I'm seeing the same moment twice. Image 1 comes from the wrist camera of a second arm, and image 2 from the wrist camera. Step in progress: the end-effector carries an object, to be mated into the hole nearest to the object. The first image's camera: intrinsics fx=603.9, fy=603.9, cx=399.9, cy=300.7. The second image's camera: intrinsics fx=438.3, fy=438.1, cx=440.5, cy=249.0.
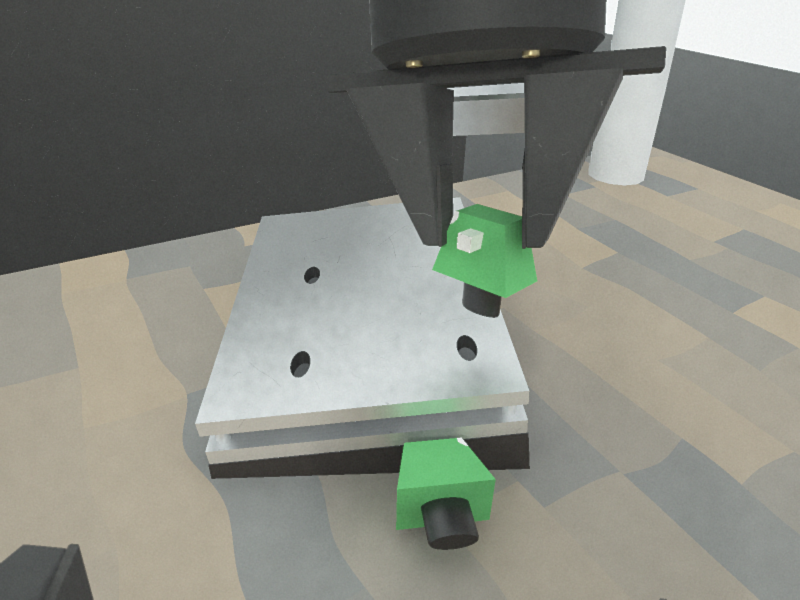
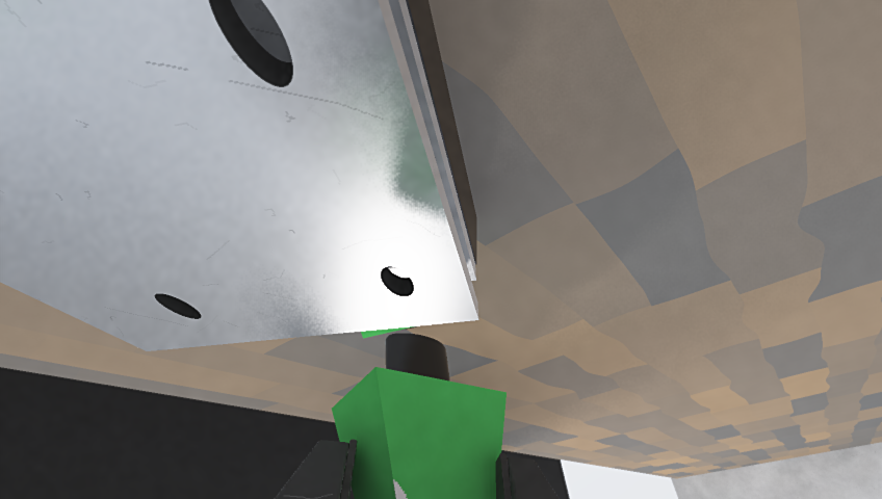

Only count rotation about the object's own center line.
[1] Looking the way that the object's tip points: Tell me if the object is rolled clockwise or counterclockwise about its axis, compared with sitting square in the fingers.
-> Clockwise

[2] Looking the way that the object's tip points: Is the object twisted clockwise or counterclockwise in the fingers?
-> Clockwise

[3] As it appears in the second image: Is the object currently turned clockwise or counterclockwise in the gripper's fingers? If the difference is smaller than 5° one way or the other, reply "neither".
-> Clockwise

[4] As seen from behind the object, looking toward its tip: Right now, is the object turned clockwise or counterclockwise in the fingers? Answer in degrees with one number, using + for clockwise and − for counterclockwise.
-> 24
